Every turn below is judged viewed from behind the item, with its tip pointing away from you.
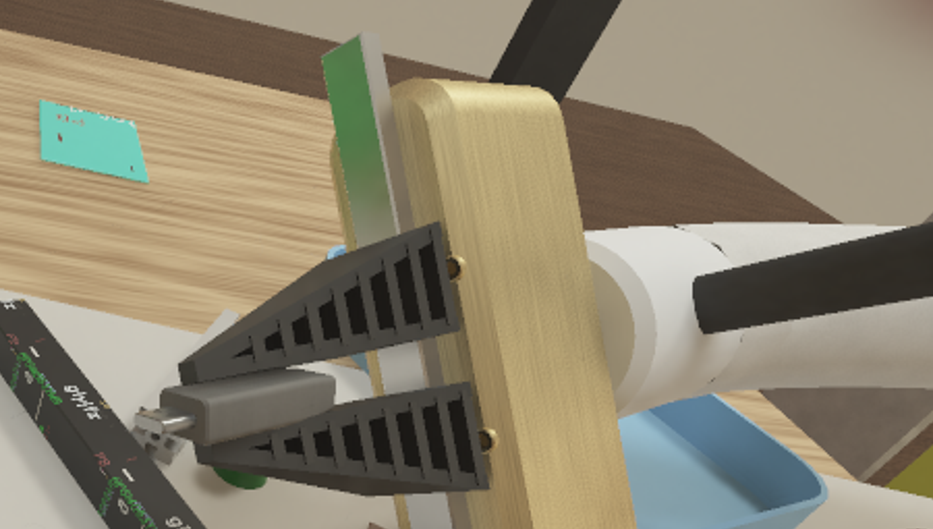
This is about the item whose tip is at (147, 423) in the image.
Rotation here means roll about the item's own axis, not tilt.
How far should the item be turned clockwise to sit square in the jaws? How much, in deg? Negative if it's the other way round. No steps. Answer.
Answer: 18
